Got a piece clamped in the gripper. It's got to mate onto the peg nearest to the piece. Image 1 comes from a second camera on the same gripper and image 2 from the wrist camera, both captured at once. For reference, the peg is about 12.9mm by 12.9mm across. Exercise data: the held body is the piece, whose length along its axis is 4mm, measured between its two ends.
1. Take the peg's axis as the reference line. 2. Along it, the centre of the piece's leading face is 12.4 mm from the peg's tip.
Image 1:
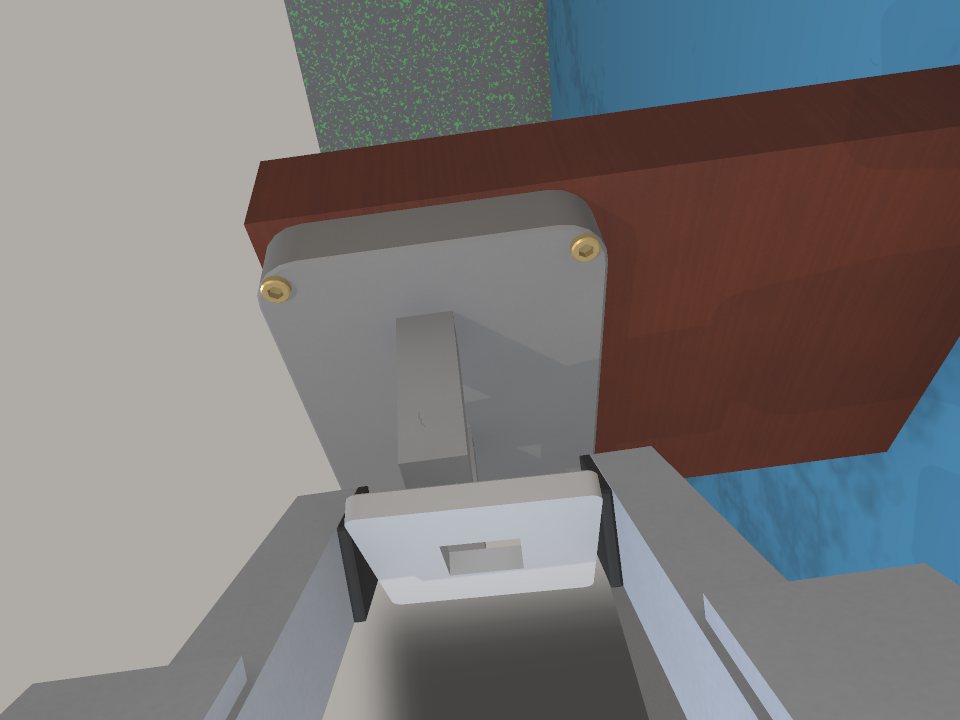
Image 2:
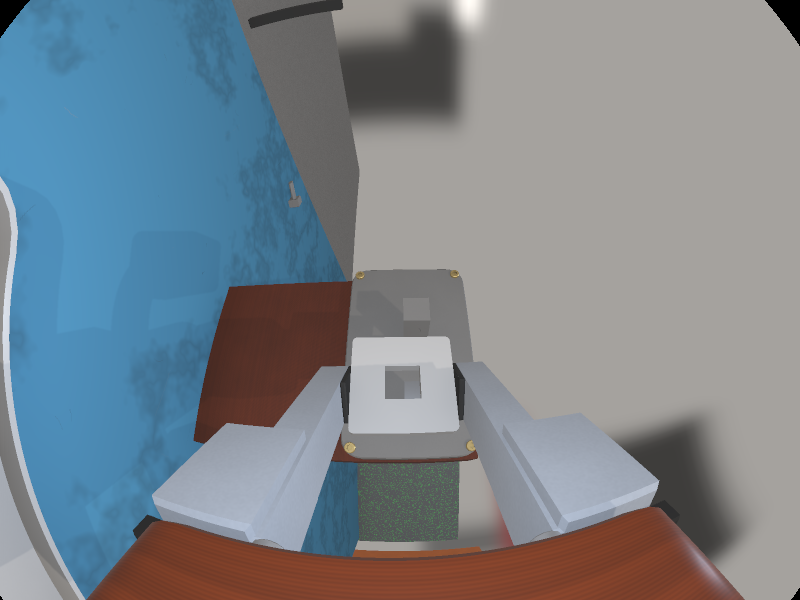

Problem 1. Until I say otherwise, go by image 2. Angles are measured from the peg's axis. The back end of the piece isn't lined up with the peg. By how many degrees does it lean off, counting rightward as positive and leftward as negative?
+2.2°
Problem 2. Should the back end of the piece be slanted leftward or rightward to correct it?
It should be slanted leftward.
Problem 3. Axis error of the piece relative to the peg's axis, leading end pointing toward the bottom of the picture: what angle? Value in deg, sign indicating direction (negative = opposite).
5.1
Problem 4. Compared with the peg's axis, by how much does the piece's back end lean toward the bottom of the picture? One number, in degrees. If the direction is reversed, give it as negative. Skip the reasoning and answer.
-5.1
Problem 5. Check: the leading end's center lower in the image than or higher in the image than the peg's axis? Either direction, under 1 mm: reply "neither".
neither
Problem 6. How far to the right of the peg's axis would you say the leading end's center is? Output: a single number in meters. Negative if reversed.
-0.0071
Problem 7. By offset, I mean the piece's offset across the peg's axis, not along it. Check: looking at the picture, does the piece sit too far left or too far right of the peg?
Too far left
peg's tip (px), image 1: [437, 478]
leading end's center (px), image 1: [481, 533]
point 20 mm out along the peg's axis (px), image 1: [444, 578]
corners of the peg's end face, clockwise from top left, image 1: [398, 463], [467, 454], [474, 492], [409, 501]
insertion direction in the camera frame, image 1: [-0.09, -0.72, 0.69]
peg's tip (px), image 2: [419, 395]
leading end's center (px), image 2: [402, 386]
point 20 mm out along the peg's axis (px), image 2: [421, 381]
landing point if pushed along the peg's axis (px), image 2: [402, 394]
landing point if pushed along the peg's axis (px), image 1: [475, 475]
